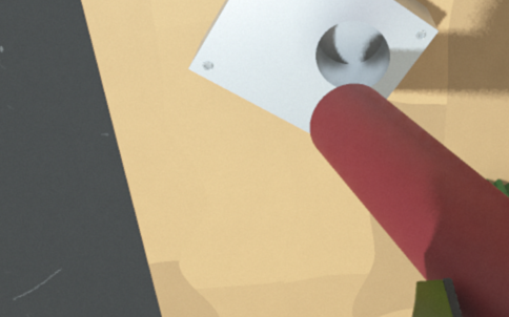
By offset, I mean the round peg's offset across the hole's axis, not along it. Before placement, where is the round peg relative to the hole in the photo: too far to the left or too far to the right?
It's too far to the left.

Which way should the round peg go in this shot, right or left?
It should go right.

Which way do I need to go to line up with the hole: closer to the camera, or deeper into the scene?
Closer to the camera.

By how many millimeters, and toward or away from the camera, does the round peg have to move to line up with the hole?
7 mm toward the camera.

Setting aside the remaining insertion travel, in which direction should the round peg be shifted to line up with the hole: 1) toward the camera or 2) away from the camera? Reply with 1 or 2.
1

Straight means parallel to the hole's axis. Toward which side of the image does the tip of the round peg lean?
Left

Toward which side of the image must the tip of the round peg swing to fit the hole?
Right

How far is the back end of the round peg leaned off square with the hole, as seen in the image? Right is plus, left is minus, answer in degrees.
20°

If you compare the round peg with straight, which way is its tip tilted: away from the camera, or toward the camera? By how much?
Away from the camera, 2 degrees
